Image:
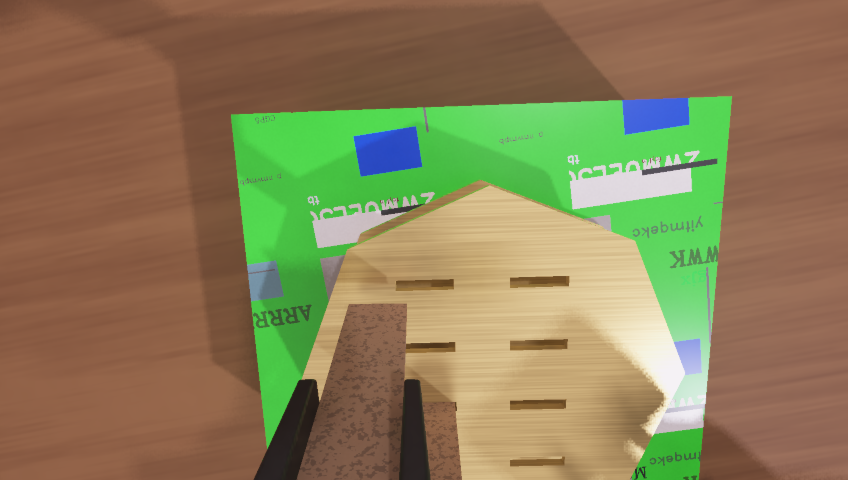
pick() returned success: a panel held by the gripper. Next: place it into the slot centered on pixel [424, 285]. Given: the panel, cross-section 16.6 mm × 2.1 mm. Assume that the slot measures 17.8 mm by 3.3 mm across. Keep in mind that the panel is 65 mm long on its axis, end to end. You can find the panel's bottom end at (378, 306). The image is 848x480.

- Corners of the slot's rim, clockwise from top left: (395, 280), (453, 279), (454, 289), (395, 291)
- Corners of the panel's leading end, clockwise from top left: (348, 303), (407, 303), (407, 309), (349, 310)
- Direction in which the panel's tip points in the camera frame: [-0.02, -0.32, 0.95]
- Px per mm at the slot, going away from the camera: 3.2
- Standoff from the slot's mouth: 9 mm
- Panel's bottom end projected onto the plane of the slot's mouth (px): (381, 297)

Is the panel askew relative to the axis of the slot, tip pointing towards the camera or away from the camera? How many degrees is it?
8° towards

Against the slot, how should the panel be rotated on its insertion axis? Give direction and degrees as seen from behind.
Anticlockwise 2°

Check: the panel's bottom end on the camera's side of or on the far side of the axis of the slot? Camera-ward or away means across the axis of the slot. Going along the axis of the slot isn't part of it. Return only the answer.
Far side

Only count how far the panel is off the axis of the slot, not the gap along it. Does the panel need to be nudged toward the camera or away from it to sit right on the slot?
Toward it

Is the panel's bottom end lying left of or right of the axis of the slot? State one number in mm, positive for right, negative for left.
-12

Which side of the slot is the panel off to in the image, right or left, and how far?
Left, 12 mm

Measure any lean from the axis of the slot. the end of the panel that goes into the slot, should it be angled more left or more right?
right

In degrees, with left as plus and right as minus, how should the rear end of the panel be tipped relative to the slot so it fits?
+3°
